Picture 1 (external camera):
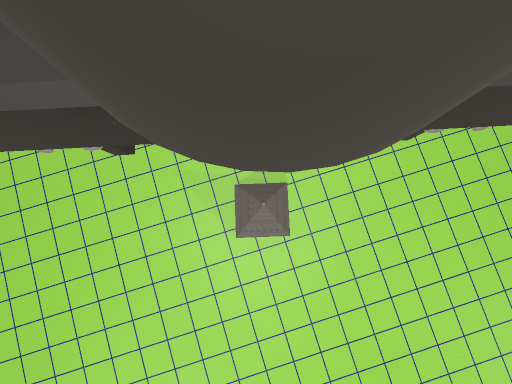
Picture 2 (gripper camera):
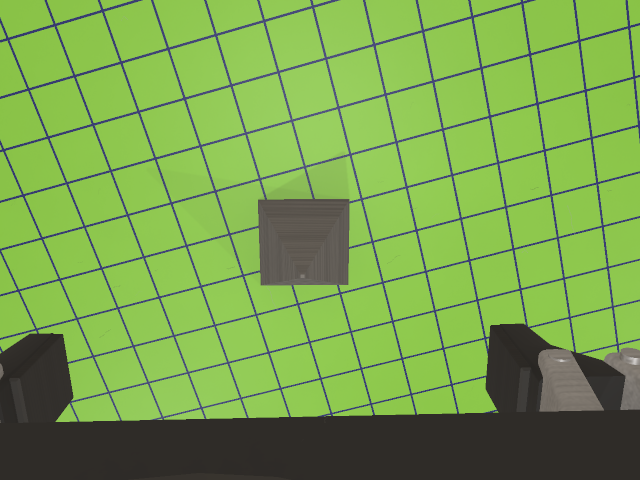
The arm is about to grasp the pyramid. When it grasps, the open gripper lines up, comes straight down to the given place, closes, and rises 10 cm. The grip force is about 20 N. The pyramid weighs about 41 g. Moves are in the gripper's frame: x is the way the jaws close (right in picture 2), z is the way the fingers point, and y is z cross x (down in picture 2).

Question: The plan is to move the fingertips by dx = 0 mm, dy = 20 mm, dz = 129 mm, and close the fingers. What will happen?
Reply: It's held firmly, and lifts cleanly.

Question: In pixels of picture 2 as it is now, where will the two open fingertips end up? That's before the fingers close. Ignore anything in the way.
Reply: (189, 267) and (403, 263)

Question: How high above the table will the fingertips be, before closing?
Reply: 40 mm
